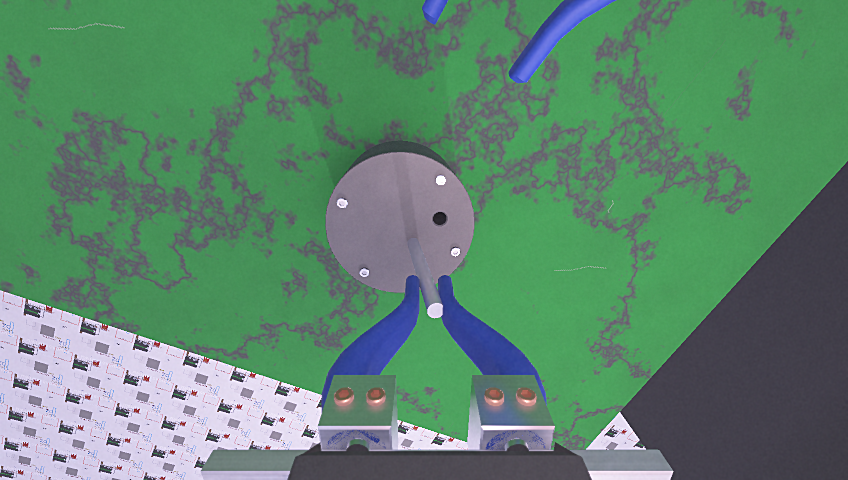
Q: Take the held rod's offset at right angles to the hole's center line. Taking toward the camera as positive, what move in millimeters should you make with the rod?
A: 12 mm

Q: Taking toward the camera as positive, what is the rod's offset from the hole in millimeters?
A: -12 mm

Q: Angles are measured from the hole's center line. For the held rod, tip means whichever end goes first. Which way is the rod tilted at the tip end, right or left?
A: Left

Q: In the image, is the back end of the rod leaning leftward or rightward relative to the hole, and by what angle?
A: Rightward, 5°

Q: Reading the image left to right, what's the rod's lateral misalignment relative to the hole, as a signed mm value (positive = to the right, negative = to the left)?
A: -19 mm

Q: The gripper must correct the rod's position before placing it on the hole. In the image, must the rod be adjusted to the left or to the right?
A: To the right
